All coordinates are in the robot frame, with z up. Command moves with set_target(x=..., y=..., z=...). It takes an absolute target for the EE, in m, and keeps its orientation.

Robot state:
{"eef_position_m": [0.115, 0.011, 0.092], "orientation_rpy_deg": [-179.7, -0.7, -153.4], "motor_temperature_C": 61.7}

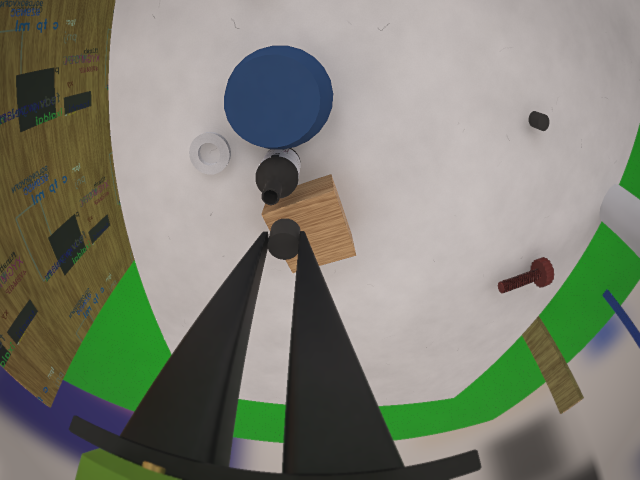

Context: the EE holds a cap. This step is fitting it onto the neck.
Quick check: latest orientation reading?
[-179.7, -0.7, -153.4]

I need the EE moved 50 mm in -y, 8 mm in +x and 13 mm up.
set_target(x=0.123, y=-0.039, z=0.105)

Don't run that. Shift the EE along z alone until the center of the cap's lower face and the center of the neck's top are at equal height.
set_target(x=0.115, y=0.011, z=0.073)
